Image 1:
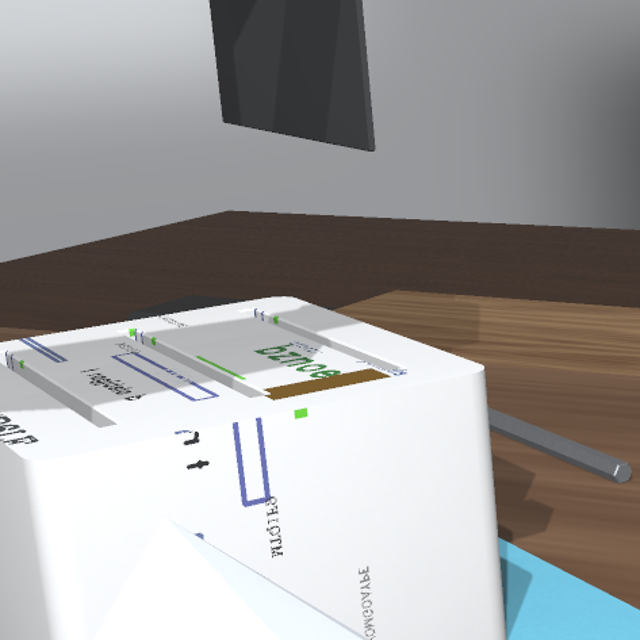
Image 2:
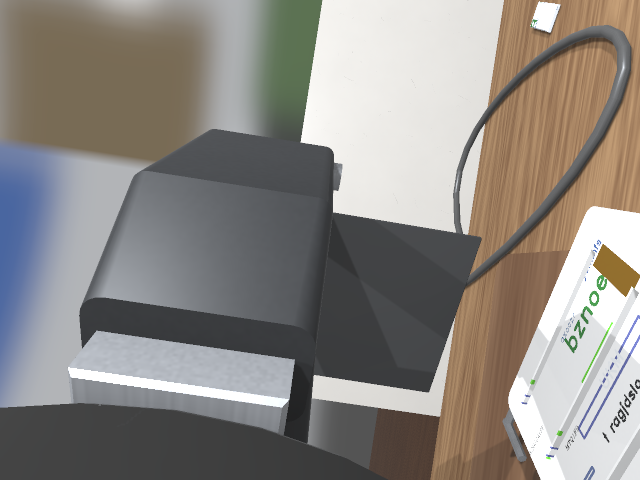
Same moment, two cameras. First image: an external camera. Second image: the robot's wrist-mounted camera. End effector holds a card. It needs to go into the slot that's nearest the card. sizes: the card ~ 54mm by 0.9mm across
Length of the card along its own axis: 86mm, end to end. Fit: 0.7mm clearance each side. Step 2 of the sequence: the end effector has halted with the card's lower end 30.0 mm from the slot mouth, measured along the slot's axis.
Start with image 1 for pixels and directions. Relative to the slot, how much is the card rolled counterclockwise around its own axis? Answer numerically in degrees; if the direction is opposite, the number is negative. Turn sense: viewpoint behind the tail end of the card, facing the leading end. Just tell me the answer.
0
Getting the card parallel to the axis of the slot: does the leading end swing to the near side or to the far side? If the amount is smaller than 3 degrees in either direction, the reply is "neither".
neither
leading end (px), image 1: x=292, y=135
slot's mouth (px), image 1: x=315, y=336
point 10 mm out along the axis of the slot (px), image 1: x=308, y=270
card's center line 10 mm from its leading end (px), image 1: x=285, y=66
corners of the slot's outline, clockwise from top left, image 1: x=239, y=310, x=253, y=308, x=404, y=366, x=388, y=370
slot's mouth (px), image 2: x=554, y=335
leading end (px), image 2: x=453, y=321
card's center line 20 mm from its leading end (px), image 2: x=385, y=310
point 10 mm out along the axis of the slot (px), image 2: x=520, y=330
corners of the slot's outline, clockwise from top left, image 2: x=590, y=249, x=594, y=253, x=524, y=409, x=521, y=403
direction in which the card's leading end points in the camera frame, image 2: [0.99, 0.16, 0.03]
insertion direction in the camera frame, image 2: [0.99, 0.15, 0.03]
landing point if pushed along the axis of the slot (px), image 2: x=554, y=336
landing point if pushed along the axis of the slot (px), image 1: x=314, y=336
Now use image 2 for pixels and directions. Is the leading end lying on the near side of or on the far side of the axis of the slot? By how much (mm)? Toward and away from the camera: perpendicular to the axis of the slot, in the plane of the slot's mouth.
0.0 mm
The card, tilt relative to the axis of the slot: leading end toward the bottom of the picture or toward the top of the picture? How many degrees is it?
1 degree down
